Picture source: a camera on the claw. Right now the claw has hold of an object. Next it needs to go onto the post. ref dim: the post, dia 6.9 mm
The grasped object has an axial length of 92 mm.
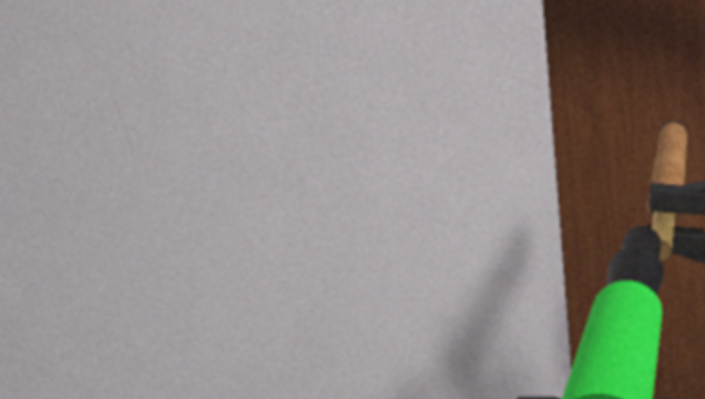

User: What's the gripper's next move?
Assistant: Tilt the object's back end 5° away from the viewer, pivoting on its leading end. Shift the object 0.0053 m to the right and 0.0015 m away from the viewer. Then push it straight on.
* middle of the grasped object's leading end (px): (642, 243)
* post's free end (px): (659, 249)
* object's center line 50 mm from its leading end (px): (625, 320)
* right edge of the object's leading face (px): (661, 246)
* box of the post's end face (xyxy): [648, 239, 671, 259]
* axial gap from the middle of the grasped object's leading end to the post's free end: 0.0006 m
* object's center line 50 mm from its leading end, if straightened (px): (626, 337)
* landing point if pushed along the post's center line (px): (642, 242)
